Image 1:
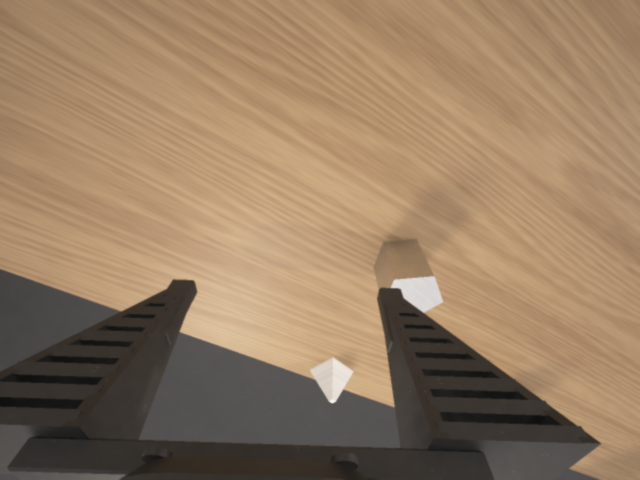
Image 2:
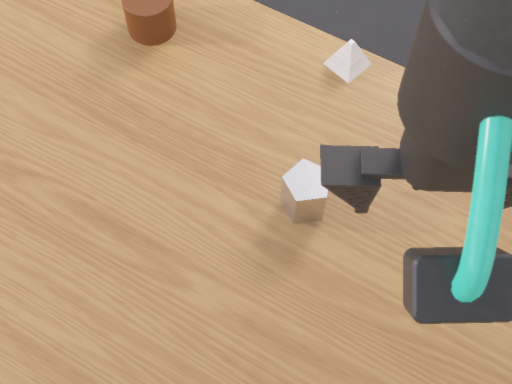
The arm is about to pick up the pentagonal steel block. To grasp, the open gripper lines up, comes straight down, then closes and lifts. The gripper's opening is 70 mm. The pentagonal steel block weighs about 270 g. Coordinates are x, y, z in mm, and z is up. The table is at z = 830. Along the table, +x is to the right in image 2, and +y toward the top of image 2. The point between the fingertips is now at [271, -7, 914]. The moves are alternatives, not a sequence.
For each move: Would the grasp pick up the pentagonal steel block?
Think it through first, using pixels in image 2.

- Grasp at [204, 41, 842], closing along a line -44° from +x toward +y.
Open fingertips: [274, 168] and [340, 224]
Their height above the table: 12 mm
Way in: clear.
The fingers overlap it by 27 mm from their tips.
Width at the pads: 34 mm
Once gripped, the pads press on it about 5° from head-on.
Weight: about 270 g
Center of mass: [305, 193], 2 mm horizontally from the middle of where it's gripped
The pads can hold that.
Answer: Yes

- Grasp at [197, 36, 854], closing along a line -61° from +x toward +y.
Open fingertips: [276, 160] and [323, 231]
Their height above the table: 24 mm
Way in: clear.
The fingers overlap it by 15 mm from their tips.
Width at the pads: 30 mm
Once gripped, the pads press on it about 20° from head-on.
Weight: about 270 g
Center of mass: [305, 193], 6 mm horizontally from the middle of where it's gripped
The pads can hold that.
Answer: Yes

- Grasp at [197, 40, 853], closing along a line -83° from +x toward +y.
Open fingertips: [292, 151] and [306, 232]
Their height above the table: 23 mm
Way in: clear.
The fingers overlap it by 16 mm from their tips.
Width at the pads: 34 mm
Once gripped, the pads press on it about 5° from head-on.
Weight: about 270 g
Center of mass: [305, 193], 5 mm horizontally from the middle of where it's gripped
The pads can hold that.
Answer: Yes
